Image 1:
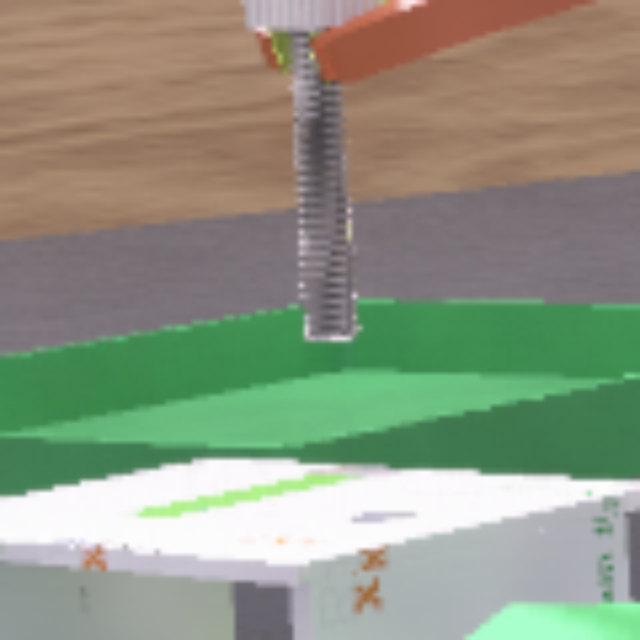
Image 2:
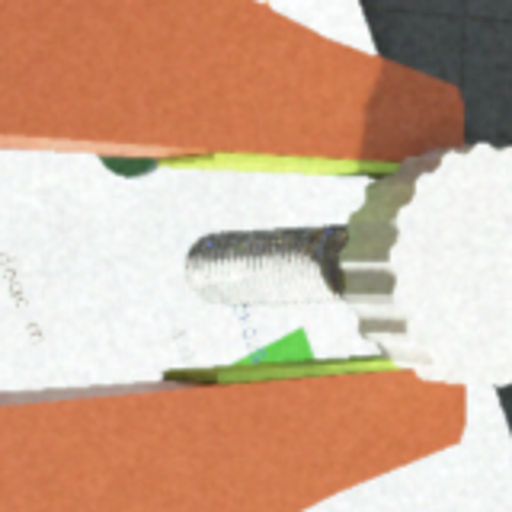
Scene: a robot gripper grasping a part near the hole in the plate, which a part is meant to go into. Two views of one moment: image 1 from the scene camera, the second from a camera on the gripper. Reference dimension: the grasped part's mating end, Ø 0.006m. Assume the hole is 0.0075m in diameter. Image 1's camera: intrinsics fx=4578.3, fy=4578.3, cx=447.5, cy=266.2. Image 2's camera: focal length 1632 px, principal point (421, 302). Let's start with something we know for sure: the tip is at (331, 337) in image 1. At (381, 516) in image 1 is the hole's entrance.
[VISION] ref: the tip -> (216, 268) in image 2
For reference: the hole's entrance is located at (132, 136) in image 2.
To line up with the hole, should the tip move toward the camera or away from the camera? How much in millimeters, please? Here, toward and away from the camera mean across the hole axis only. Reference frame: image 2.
toward, 0.5 mm
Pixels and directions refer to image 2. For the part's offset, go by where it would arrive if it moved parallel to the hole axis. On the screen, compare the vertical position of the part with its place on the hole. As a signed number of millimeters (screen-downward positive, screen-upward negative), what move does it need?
-10.7 mm
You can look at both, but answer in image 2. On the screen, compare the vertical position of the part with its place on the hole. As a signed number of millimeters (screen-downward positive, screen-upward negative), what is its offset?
+10.7 mm
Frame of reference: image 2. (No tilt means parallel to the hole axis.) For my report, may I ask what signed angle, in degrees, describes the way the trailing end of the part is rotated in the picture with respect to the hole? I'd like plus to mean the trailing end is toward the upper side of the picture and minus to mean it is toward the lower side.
+3°
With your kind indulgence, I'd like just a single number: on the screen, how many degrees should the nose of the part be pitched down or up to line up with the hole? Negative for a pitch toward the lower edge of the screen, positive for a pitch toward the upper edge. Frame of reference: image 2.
+3°
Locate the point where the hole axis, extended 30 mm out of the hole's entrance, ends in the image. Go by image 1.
(361, 229)
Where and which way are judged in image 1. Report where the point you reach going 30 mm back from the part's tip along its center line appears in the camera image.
(315, 54)
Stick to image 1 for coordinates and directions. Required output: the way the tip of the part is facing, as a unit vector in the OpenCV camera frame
[0.05, 0.99, 0.14]
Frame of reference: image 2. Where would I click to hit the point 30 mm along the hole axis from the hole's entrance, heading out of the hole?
(284, 130)
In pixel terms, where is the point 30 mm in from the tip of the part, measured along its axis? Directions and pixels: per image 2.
(411, 265)
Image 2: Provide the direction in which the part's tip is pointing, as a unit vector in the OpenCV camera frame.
[-0.53, -0.01, 0.85]
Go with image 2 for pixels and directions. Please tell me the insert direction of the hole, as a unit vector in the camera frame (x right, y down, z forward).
[-0.52, -0.07, 0.85]
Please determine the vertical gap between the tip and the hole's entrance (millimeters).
18.0 mm
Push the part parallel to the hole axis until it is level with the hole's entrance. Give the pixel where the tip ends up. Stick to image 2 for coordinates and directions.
(132, 257)
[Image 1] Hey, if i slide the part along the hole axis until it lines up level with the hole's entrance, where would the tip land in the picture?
(343, 505)
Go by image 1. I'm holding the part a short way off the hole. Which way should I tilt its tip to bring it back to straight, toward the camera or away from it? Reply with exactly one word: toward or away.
toward
